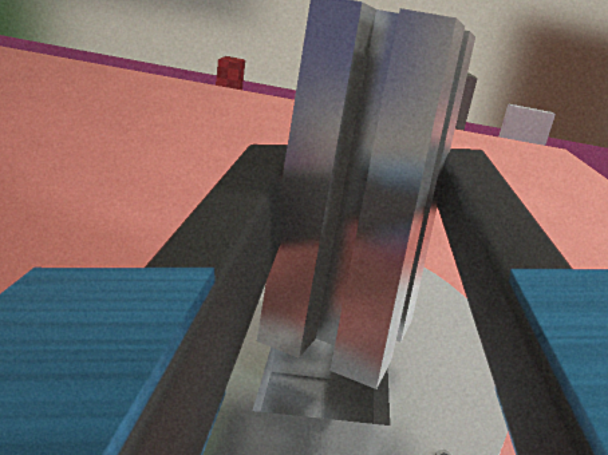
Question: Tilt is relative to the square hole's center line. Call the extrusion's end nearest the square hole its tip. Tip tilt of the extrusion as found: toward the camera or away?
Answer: As found, the tip is tilted 7° toward the camera.
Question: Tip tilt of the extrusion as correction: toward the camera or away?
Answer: As correction, the tip should be tilted 7° away from the camera.
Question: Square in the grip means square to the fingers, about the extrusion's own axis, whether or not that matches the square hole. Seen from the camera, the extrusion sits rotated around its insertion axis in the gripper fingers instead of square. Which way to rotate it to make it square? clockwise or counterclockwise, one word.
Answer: counterclockwise
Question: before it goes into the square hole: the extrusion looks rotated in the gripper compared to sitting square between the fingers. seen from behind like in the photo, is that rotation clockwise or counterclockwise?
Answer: clockwise
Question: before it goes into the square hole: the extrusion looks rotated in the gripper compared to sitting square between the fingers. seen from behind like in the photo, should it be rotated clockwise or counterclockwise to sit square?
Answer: counterclockwise
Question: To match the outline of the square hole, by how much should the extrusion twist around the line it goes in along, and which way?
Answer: Anticlockwise, 21°.
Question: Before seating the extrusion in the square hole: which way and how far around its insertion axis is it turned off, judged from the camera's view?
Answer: clockwise 21°
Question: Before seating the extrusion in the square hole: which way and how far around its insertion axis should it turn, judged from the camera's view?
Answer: counterclockwise 21°
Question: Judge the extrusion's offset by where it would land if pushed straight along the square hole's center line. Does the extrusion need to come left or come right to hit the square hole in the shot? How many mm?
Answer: Left, 1.3 mm
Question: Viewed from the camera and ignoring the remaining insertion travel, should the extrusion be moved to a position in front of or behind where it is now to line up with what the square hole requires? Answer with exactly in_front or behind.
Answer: in_front
